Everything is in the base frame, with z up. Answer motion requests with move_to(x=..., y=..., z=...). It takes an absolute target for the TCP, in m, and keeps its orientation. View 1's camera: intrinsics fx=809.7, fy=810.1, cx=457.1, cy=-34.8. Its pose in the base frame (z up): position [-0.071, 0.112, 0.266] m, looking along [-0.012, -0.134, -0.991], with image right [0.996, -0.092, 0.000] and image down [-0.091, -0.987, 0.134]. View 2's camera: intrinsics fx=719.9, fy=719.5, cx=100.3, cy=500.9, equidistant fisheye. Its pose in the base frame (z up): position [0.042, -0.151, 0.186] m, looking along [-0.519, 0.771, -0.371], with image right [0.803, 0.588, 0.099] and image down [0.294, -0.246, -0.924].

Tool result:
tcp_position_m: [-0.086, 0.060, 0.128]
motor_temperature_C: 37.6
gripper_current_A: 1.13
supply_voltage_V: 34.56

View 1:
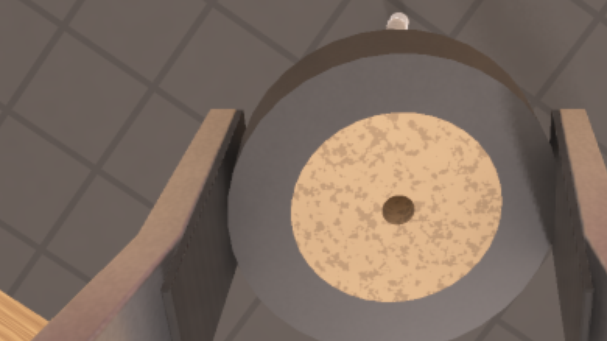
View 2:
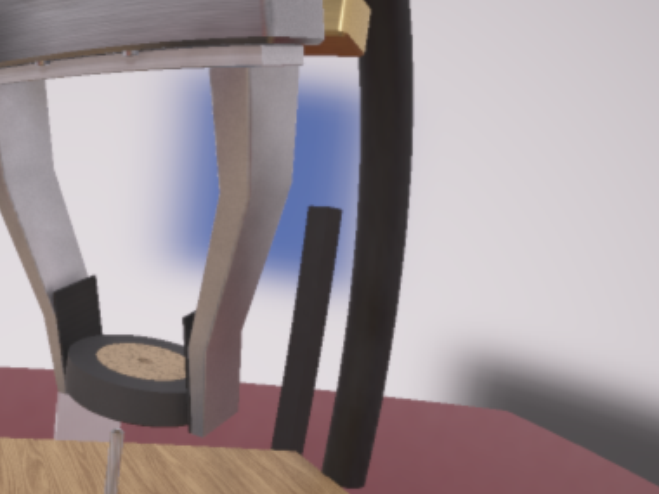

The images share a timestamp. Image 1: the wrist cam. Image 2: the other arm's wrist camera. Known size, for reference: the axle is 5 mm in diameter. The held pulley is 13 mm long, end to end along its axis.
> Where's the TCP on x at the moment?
-0.086 m

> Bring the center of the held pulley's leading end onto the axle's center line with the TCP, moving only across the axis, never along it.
move_to(x=-0.094, y=0.061, z=0.128)

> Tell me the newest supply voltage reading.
34.56 V

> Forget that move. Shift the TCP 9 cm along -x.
move_to(x=-0.176, y=0.060, z=0.128)
